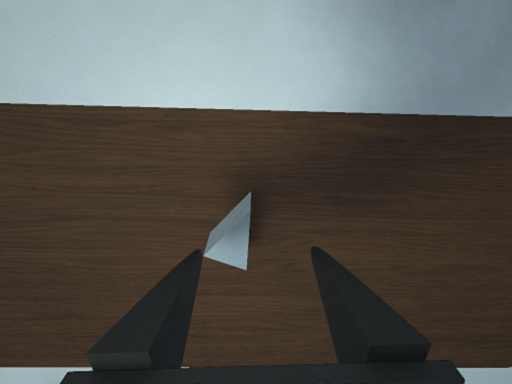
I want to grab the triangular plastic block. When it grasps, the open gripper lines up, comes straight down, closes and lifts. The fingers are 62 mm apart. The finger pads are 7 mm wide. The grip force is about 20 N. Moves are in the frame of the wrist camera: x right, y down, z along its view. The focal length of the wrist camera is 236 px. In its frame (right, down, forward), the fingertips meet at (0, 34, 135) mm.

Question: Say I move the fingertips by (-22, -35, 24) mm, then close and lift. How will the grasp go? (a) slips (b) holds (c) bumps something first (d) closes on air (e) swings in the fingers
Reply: b

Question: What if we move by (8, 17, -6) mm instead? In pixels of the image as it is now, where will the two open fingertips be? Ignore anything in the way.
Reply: (214, 288) and (328, 285)

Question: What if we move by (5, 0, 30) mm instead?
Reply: (219, 242) and (308, 240)

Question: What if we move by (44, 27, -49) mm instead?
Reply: (292, 363) and (462, 358)

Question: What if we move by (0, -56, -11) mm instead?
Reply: (197, 151) and (315, 148)

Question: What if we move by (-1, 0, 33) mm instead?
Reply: (211, 241) and (298, 239)
